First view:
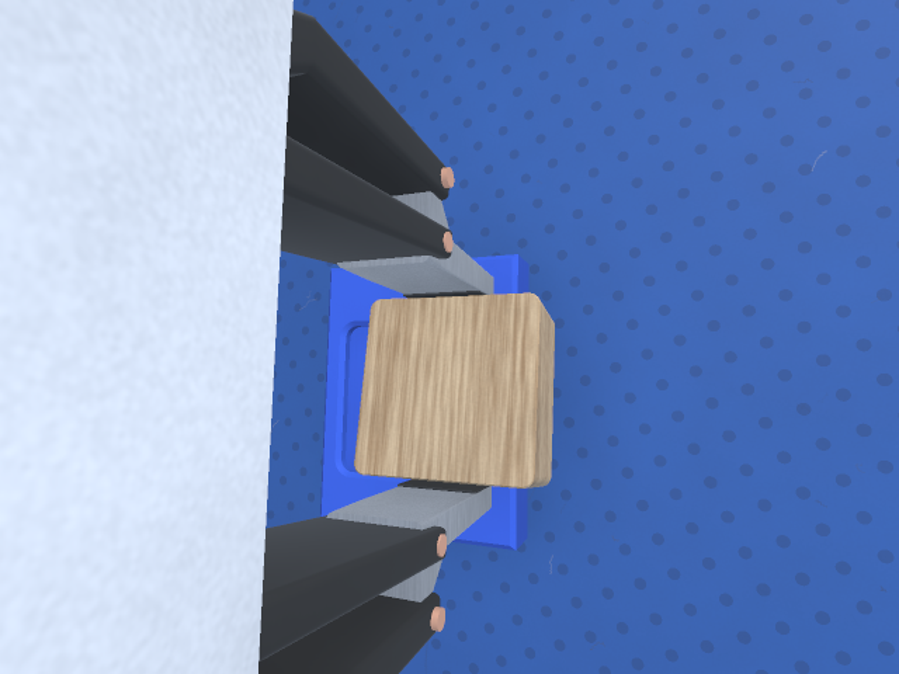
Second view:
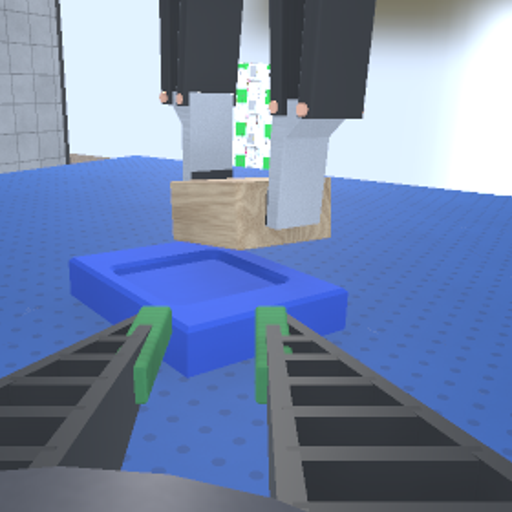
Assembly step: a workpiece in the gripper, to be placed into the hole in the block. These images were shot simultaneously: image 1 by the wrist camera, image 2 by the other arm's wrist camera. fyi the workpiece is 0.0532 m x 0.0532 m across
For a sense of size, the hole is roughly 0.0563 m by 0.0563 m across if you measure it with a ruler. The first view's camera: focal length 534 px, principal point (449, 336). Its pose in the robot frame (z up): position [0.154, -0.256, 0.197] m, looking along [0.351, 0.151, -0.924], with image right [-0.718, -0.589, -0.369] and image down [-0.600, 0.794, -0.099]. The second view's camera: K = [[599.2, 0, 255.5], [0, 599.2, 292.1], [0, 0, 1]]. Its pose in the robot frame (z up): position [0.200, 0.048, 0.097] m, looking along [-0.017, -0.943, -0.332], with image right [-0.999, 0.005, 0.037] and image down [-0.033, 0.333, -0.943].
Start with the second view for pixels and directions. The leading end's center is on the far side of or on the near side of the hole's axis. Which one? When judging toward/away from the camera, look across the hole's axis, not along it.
Far side

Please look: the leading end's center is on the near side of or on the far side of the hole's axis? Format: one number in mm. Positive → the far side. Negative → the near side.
19
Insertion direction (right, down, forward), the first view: [0.37, 0.10, 0.92]
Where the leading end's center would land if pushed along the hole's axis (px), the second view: (250, 262)
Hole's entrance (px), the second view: (198, 273)
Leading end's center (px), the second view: (251, 238)
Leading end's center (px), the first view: (472, 397)

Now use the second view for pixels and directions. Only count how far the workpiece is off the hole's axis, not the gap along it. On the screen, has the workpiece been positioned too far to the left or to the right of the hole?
It has been positioned too far to the right.
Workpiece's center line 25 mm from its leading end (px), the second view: (249, 183)
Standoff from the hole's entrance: 11 mm
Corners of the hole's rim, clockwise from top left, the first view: (344, 325), (480, 321), (477, 483), (338, 471)
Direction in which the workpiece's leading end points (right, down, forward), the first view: [0.34, 0.24, 0.91]
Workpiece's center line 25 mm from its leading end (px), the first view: (446, 385)
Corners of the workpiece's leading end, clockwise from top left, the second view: (170, 239), (260, 229), (334, 237), (239, 250)

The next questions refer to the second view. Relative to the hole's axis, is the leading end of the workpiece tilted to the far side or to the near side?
Near side
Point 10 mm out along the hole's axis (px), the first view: (393, 399)
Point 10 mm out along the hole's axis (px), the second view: (198, 251)
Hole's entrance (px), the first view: (406, 399)
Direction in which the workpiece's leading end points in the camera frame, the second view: [0.03, 0.98, 0.21]
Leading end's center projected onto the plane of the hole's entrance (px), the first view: (482, 397)

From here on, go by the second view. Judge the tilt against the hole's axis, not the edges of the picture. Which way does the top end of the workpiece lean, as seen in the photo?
Left

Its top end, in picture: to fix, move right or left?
right

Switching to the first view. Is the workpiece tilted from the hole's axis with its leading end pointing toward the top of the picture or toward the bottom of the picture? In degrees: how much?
Down, 8°

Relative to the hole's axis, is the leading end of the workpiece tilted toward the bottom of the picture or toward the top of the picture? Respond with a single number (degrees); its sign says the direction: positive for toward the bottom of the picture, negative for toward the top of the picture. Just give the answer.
8
